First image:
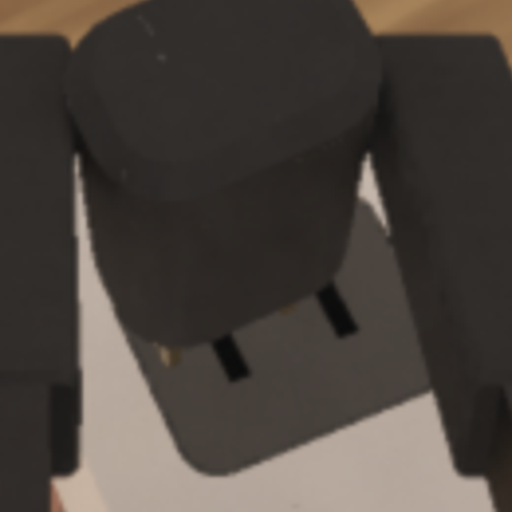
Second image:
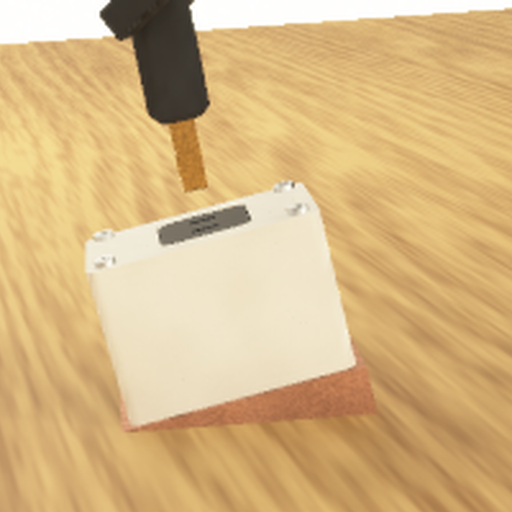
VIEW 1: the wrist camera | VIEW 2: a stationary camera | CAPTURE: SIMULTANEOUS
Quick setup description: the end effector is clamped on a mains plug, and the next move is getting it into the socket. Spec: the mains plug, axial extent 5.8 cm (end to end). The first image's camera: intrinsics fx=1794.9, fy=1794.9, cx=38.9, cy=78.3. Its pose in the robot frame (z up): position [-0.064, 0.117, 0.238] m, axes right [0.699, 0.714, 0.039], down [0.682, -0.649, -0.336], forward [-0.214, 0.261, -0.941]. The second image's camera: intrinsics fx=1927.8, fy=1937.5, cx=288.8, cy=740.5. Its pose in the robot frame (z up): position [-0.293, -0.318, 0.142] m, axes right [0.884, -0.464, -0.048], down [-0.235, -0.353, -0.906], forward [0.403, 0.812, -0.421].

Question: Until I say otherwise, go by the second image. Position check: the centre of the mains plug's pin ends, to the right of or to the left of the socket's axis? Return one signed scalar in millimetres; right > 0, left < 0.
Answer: 0.3

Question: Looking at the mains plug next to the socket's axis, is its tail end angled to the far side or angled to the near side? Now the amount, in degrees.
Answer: 4.2° to the near side

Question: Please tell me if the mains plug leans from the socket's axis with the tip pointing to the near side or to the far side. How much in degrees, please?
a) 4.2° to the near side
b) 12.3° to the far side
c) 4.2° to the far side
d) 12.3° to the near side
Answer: c

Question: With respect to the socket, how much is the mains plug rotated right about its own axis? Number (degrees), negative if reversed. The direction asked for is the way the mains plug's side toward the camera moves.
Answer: 1.4

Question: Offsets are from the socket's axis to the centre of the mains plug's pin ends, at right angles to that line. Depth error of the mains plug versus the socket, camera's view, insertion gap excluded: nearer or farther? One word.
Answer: nearer

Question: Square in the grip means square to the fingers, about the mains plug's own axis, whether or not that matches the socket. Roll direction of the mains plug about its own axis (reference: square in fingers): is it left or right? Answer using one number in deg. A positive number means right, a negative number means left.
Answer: 23.8

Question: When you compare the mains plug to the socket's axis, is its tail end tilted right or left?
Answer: Right

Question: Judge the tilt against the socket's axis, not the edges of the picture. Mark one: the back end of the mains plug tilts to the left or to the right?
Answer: right

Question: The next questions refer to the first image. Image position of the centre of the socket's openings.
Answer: (280, 327)

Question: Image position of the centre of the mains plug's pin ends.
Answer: (217, 313)

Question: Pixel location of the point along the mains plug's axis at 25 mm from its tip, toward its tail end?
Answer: (219, 224)

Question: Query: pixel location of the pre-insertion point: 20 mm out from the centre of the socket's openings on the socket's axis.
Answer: (296, 249)

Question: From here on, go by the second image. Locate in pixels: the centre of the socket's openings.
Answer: (203, 224)

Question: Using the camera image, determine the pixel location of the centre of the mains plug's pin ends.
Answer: (194, 184)

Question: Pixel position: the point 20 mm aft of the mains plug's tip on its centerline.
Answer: (178, 107)

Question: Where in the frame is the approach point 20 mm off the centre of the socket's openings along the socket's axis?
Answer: (184, 150)

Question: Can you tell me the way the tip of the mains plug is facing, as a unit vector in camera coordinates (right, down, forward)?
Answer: [0.18, 0.85, 0.49]

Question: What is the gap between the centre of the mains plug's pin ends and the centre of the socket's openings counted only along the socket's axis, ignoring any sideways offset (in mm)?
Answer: 12.1

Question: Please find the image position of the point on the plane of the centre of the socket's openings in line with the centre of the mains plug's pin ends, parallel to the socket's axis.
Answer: (205, 229)

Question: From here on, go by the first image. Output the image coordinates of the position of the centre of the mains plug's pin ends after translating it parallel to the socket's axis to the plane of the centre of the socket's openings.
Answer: (211, 357)

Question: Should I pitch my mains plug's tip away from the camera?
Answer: No.

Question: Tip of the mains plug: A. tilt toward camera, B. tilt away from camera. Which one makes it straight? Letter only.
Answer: A
